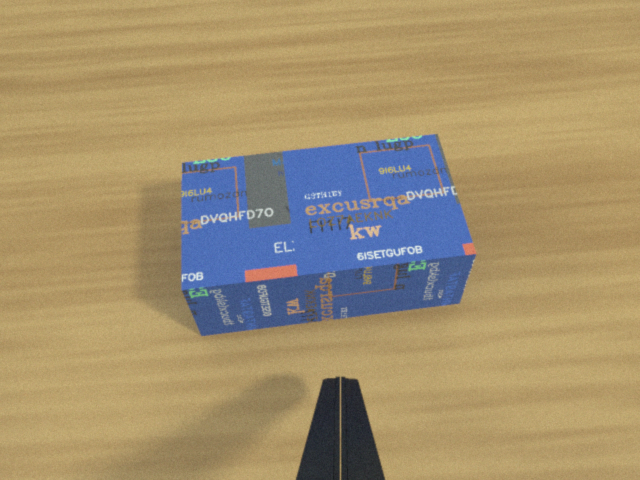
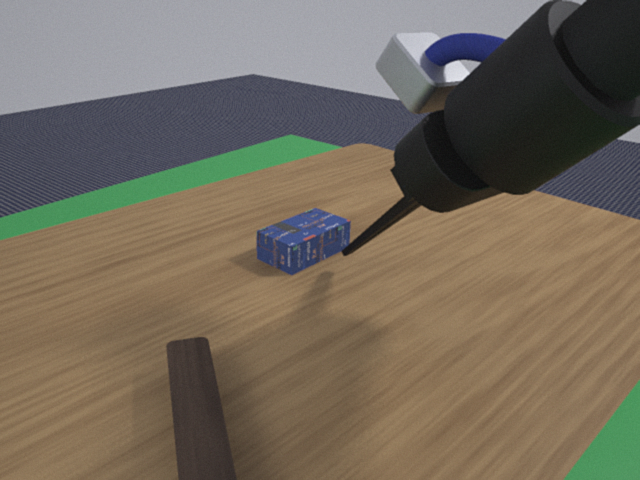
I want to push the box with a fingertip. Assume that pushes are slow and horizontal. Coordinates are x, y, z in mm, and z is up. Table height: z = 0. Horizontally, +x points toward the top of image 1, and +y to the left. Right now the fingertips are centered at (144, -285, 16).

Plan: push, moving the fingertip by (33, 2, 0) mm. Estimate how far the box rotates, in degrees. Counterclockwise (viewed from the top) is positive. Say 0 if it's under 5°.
0
